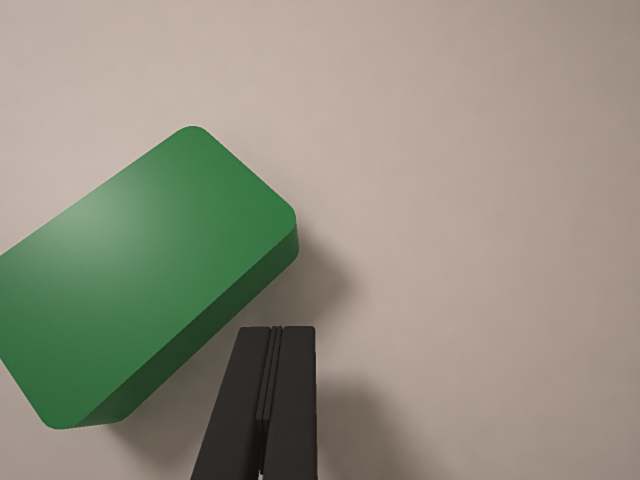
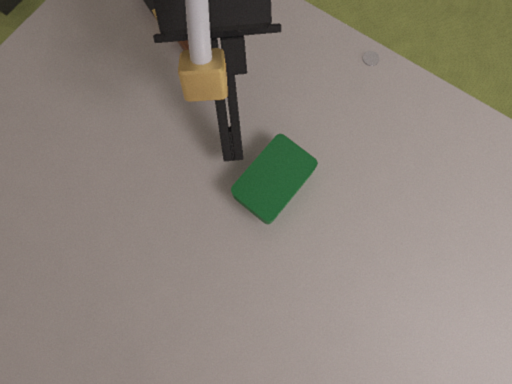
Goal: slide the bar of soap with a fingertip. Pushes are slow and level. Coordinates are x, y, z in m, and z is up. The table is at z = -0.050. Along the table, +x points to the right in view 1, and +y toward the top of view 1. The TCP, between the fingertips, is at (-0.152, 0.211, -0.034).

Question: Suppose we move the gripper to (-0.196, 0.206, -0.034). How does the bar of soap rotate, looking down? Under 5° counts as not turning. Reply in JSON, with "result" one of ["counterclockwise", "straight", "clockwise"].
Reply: {"result": "clockwise"}

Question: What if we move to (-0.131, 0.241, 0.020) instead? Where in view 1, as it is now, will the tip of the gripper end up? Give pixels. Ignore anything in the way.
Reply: (375, 137)
